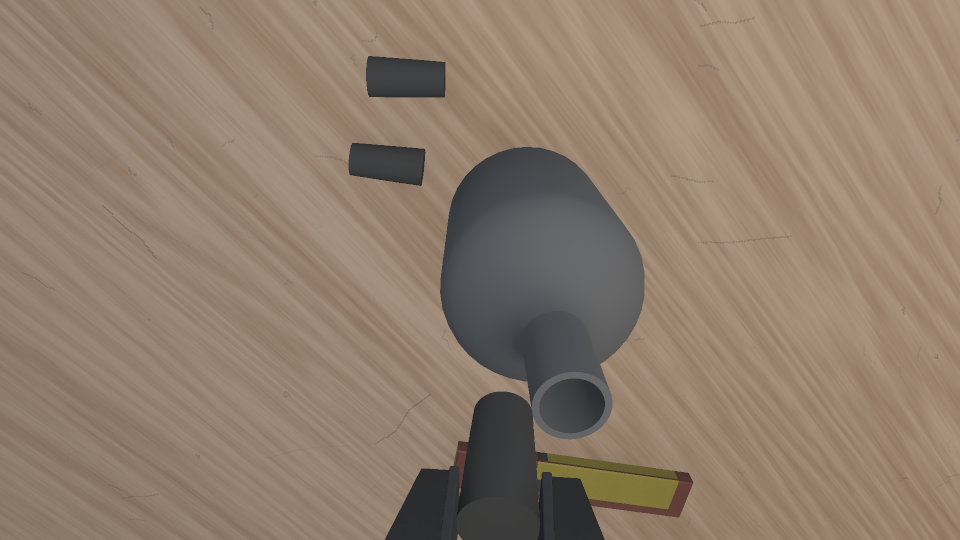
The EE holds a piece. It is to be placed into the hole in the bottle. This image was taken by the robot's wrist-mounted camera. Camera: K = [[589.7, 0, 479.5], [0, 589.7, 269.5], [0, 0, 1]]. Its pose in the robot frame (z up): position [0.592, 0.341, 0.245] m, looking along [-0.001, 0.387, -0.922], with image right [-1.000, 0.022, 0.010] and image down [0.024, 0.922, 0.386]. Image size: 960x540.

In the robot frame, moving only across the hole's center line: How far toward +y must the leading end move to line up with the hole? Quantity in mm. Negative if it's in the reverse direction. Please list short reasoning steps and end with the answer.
Move to the right ≈ 13.4 mm, along [-0.99, -0.15, 0.00]
Move further from the camera ≈ 3.6 mm, along [-0.15, 0.99, 0.00]
y: 13.4 × -0.15 + 3.6 × 0.99 = 1.6 mm
=> +1.6
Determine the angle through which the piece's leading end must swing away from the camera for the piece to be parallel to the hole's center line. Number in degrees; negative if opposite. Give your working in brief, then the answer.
Leading end at (503, 414)
20 mm back along its center line: (499, 500)
If it were straight, that would be at (508, 491)
The difference has a component of 7.7 px further from the camera
At about 4.88 px/mm, that's 7.7 / 4.88 = 1.6 mm
Its rear end leans asin(1.6 / 20) = 5° that way, so its leading end points nearer to the camera
=> +5
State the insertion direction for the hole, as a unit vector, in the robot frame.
[0.00, 0.00, -1.00]
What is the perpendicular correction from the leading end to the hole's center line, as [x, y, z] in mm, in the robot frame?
[-13.8, 1.5, 0.0]
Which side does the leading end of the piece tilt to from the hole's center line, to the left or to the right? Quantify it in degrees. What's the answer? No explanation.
Right, 5°
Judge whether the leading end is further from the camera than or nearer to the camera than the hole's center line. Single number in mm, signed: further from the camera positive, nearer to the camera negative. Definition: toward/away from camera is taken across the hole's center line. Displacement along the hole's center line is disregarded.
-3.6
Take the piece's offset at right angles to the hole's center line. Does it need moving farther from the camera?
Yes.
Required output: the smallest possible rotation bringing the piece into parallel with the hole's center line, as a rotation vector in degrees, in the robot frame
[5, -5, 0]
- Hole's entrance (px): (572, 406)
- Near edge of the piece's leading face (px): (498, 391)
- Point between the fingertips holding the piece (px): (499, 494)
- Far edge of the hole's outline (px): (575, 432)
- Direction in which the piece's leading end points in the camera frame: [0.07, -0.47, 0.88]
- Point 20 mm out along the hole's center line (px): (590, 478)
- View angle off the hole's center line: 37°
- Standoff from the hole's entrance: 4.1 mm
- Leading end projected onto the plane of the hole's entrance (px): (502, 401)
